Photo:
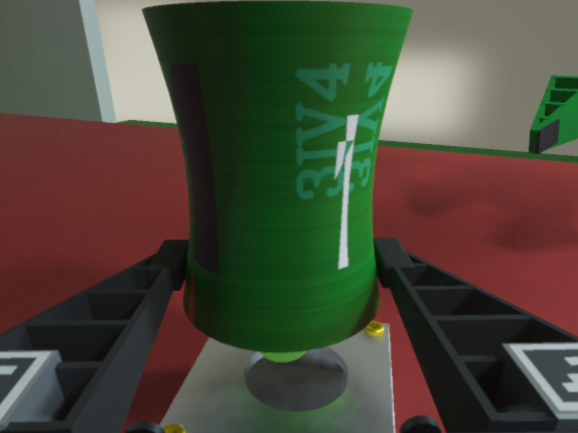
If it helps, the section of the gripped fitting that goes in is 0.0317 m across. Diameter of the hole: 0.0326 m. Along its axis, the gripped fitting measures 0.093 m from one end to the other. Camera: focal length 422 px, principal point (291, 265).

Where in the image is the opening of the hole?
(296, 371)
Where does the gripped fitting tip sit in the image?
(282, 346)
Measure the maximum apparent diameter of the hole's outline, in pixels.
104 px
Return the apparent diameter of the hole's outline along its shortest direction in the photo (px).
71 px
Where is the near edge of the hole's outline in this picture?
(297, 411)
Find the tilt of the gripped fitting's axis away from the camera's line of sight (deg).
52°
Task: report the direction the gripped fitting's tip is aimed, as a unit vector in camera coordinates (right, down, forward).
[0.00, 0.89, 0.46]
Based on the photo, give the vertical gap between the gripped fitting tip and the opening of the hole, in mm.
4.2 mm
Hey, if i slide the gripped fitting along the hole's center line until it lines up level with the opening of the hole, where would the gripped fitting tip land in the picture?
(282, 356)
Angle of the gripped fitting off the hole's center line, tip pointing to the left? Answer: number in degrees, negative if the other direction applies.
0
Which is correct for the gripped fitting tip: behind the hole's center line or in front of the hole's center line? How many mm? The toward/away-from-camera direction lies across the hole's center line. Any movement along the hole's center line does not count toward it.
behind, 7.2 mm
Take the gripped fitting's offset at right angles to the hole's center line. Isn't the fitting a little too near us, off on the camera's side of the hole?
No
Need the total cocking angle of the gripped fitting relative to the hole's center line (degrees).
0°
